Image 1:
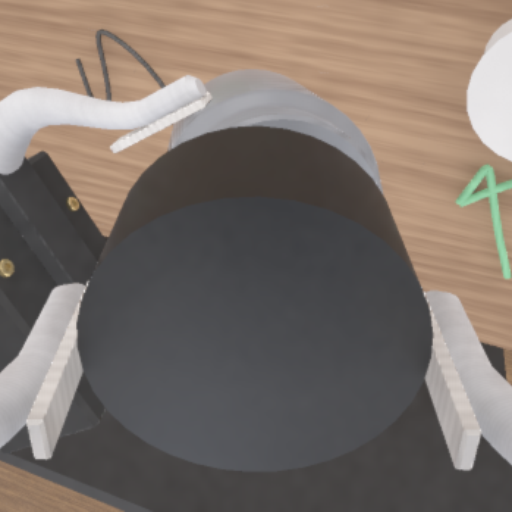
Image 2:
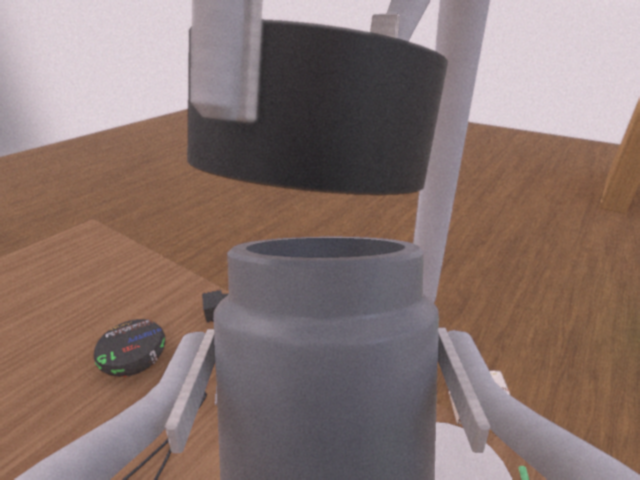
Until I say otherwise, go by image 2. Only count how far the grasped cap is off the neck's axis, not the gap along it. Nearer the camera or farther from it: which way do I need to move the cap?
Farther from it.
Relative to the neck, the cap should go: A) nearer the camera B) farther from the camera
B
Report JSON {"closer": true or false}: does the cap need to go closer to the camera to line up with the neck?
{"closer": false}
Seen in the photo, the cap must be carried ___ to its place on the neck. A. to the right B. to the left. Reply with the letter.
A
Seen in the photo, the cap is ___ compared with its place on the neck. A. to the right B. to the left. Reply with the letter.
B
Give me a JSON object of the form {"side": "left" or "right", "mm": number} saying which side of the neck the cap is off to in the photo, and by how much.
{"side": "left", "mm": 4.2}
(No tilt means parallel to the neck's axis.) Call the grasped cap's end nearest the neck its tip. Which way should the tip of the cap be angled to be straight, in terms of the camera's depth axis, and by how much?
Toward the camera, 11°
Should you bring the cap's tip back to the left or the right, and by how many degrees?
The right, 7°
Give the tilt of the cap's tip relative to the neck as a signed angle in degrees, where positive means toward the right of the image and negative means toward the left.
-7°
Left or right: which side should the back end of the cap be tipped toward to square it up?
Left
